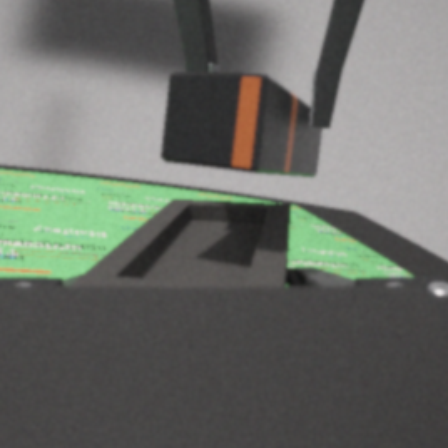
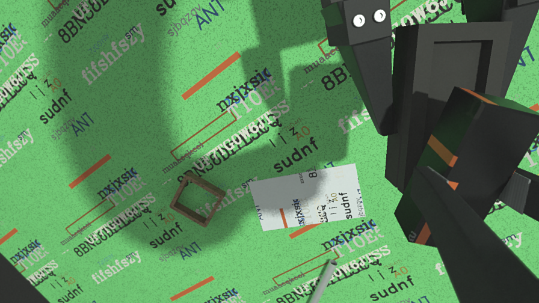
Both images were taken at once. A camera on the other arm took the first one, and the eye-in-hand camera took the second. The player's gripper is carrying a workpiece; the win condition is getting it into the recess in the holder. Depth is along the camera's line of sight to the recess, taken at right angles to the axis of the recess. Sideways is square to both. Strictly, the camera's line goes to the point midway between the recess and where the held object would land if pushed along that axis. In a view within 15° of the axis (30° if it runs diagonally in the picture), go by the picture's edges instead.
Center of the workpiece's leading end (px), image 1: (252, 170)
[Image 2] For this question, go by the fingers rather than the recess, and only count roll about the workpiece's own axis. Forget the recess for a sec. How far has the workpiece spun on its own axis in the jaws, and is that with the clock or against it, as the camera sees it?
13.3 degrees with the clock
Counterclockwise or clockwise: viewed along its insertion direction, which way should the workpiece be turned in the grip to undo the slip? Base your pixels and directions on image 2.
It should be turned counterclockwise in the grip.
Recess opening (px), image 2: (454, 113)
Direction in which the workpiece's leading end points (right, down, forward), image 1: [-0.11, 0.97, 0.21]
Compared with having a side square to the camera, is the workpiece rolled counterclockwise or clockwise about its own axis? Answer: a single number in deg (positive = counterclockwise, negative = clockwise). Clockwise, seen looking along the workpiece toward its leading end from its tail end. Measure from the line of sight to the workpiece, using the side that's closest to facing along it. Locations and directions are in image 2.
29.4
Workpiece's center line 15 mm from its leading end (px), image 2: (465, 179)
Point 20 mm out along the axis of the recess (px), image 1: (209, 152)
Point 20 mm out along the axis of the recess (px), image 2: (484, 123)
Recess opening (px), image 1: (209, 234)
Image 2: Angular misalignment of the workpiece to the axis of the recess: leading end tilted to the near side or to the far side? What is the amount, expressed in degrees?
Far side, 0.9°
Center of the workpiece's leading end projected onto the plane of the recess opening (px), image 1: (251, 218)
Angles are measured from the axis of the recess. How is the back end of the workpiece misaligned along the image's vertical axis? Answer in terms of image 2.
Tilted down
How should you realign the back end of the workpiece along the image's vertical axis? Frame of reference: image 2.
Tilt it up
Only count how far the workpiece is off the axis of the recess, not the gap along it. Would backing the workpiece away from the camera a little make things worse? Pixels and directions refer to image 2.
No
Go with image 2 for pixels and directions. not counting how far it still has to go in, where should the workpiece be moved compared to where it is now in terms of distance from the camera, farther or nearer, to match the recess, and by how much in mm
farther, 1 mm
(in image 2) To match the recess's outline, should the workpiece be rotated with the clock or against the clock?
against
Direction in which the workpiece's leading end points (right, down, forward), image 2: [0.02, -0.43, 0.90]
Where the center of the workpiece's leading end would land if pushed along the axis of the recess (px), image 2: (430, 150)
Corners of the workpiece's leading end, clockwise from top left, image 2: (454, 88), (507, 101), (440, 220), (395, 210)
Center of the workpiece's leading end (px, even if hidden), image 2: (446, 160)
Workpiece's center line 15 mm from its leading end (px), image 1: (259, 115)
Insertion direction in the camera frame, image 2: [-0.06, -0.29, 0.96]
